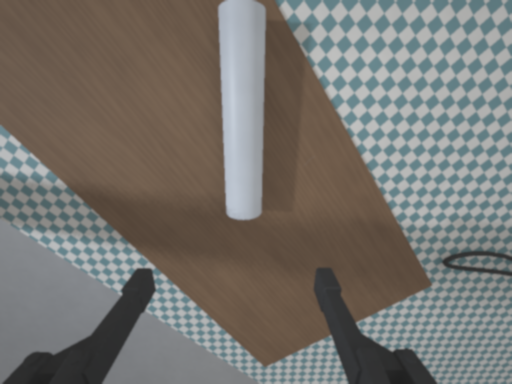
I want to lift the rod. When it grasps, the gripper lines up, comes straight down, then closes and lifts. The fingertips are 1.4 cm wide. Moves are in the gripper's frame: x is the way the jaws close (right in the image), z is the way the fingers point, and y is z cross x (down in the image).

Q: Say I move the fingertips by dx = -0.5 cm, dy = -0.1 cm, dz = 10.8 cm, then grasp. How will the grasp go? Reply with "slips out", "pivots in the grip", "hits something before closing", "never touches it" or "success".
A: success

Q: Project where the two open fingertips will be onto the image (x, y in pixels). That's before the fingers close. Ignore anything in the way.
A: (192, 204) and (282, 205)

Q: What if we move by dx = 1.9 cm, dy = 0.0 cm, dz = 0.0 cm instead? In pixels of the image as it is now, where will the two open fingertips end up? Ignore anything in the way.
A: (186, 279) and (345, 278)

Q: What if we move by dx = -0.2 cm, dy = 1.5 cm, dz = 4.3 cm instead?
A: (177, 255) and (296, 255)
